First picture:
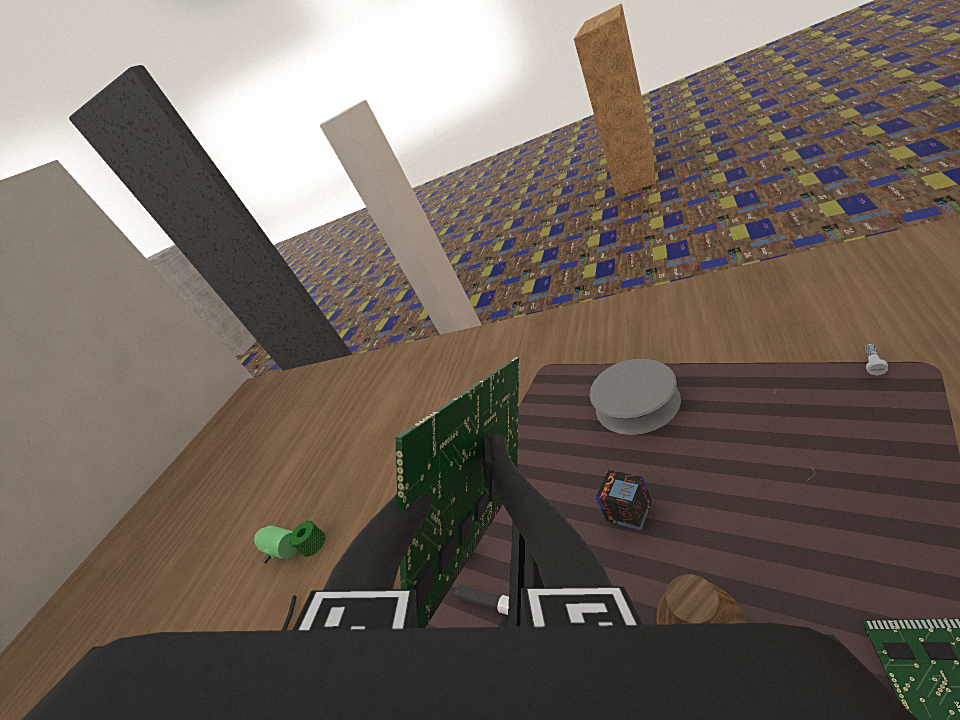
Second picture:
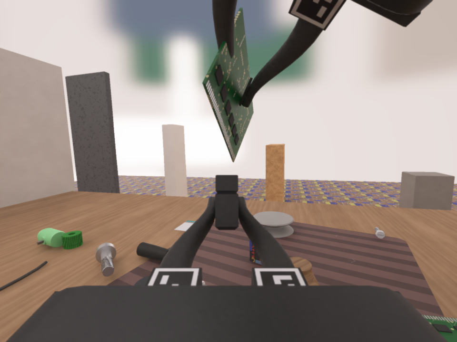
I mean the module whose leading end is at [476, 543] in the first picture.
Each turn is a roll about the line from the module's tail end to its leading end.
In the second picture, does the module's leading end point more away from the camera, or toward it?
Toward
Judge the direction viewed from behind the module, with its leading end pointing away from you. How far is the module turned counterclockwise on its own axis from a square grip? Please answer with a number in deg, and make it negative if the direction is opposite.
-21.4
